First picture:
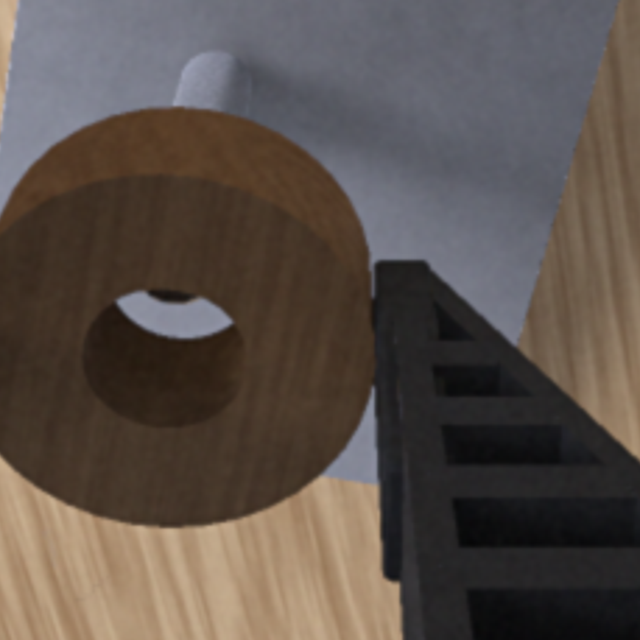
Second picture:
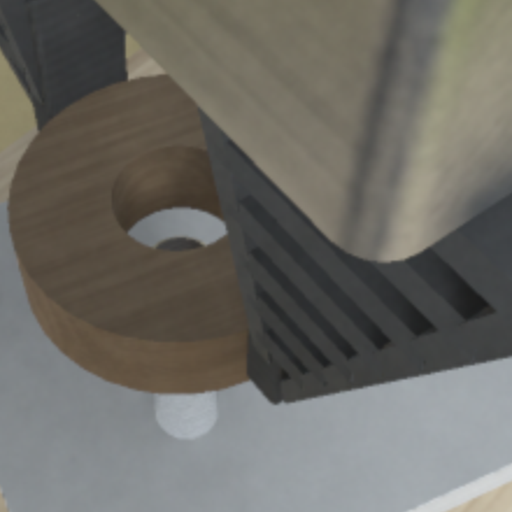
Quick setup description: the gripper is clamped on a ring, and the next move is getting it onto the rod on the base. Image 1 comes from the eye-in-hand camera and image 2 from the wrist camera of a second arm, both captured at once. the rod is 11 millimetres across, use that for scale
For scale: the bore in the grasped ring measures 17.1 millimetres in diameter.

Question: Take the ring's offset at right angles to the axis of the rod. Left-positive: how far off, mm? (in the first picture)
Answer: -1.0 mm

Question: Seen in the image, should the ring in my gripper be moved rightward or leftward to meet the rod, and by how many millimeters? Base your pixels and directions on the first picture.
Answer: Leftward, 1.0 mm
